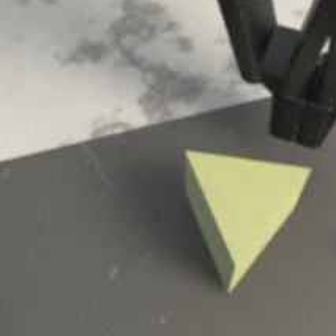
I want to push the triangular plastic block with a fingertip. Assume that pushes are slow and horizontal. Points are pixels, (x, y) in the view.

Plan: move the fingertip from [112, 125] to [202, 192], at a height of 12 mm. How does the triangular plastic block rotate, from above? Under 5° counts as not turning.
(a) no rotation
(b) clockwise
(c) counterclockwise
a
